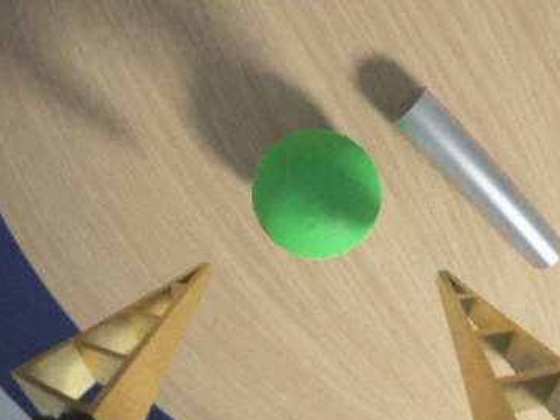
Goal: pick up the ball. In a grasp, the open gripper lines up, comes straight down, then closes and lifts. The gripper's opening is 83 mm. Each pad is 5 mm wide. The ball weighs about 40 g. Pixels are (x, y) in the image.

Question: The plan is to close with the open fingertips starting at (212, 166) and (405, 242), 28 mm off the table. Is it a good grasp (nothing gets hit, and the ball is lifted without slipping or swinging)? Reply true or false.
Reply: true
